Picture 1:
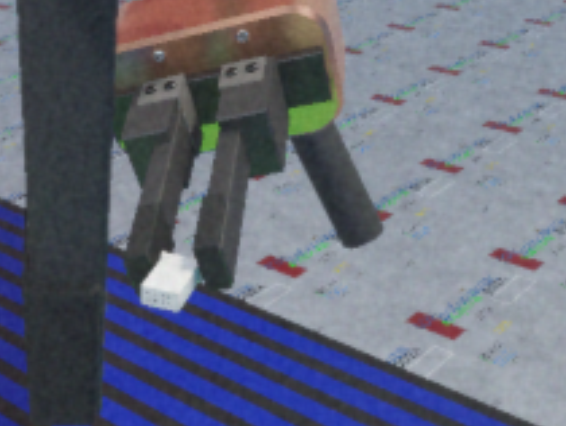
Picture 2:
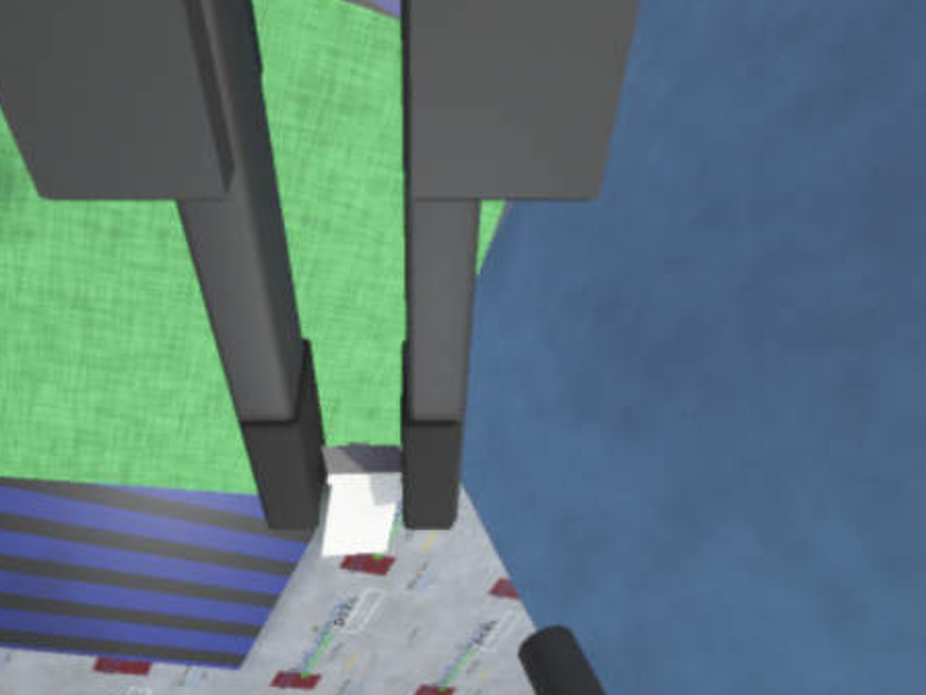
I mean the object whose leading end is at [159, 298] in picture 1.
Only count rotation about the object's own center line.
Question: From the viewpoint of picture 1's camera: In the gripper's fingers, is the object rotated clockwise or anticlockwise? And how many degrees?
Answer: Clockwise, 15 degrees
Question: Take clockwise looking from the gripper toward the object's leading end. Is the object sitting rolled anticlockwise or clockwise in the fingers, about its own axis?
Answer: Anticlockwise
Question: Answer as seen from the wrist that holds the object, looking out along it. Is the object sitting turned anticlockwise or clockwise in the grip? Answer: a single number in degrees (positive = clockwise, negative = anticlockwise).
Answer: -15
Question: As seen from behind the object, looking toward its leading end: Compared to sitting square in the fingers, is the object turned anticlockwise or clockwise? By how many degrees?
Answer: Anticlockwise, 15 degrees
